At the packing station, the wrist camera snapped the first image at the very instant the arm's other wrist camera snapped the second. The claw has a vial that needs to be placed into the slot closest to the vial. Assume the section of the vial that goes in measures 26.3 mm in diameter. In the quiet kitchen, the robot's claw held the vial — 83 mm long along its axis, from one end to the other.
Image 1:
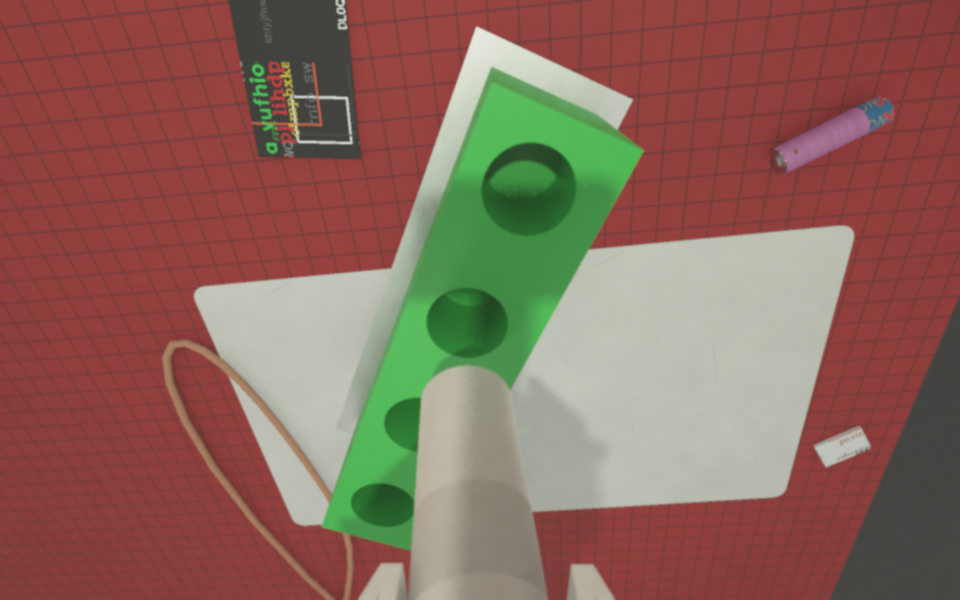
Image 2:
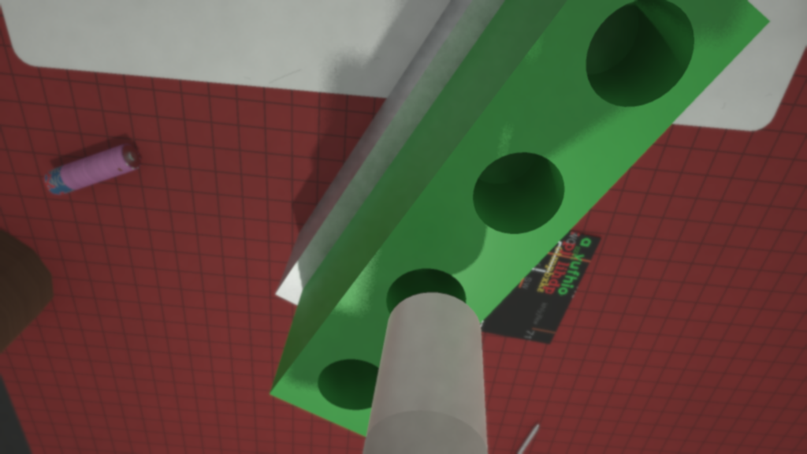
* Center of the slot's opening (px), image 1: (467, 324)
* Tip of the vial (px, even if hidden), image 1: (466, 400)
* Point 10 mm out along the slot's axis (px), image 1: (465, 341)
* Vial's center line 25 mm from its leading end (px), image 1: (470, 465)
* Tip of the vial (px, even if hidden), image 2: (433, 328)
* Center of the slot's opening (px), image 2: (426, 301)
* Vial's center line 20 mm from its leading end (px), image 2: (430, 380)
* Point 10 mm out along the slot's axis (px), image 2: (426, 320)
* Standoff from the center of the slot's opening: 25.5 mm
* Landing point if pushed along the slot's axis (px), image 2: (431, 276)
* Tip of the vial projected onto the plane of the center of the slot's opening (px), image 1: (469, 350)
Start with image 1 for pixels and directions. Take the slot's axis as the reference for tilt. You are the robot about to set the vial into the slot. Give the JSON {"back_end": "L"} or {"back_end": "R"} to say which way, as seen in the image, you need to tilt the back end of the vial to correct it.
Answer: {"back_end": "L"}
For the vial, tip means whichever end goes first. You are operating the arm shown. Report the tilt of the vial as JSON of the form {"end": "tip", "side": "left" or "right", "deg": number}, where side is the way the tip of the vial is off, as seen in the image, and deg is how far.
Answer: {"end": "tip", "side": "left", "deg": 5}
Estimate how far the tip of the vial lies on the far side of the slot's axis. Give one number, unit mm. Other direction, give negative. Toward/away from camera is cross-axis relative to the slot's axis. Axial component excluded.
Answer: +10.4
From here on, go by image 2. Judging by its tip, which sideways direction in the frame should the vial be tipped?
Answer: Left
